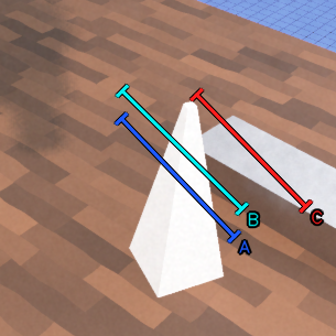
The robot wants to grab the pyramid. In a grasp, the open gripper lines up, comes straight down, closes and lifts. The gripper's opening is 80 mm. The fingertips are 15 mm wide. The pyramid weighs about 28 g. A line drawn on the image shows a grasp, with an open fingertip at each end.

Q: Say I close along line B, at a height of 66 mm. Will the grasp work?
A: Yes
